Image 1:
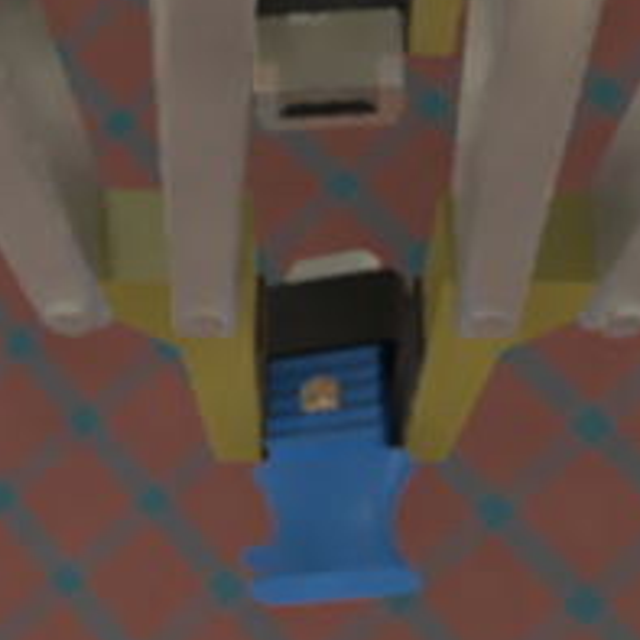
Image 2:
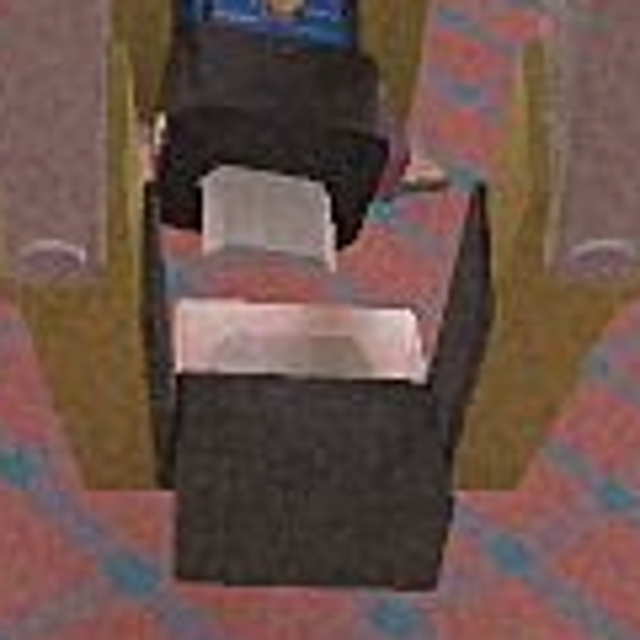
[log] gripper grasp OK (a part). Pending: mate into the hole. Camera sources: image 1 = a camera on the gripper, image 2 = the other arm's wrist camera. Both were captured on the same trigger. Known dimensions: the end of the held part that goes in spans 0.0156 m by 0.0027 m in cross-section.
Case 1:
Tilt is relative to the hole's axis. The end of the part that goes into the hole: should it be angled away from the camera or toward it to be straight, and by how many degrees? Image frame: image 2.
Toward the camera, 17°
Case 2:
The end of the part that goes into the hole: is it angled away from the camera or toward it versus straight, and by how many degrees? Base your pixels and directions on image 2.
Away from the camera, 17°
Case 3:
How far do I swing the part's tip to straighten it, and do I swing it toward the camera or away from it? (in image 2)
17°, toward the camera
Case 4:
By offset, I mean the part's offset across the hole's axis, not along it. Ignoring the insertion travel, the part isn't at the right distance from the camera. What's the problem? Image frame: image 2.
It's too far from the camera.
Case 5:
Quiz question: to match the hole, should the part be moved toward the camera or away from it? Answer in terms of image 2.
Toward it
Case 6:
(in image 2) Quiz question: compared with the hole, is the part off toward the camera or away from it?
Away from it
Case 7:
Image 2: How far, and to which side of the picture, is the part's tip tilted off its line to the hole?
2° to the left
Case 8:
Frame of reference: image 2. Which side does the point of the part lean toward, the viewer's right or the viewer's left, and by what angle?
The viewer's left, 2°
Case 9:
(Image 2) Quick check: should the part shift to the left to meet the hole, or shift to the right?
It should shift to the right.
